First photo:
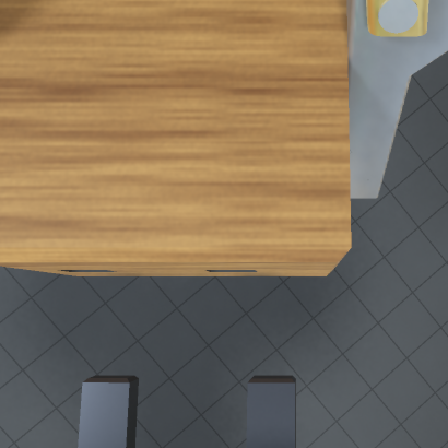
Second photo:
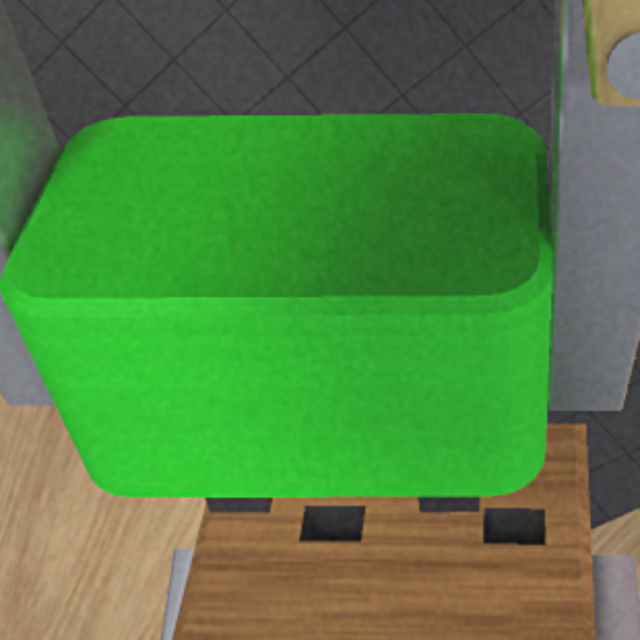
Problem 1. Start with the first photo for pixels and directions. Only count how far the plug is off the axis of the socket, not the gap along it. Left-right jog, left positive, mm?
5.1 mm
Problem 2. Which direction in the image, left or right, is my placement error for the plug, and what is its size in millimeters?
Right, 5.1 mm
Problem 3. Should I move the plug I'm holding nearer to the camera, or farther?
I should move it farther.
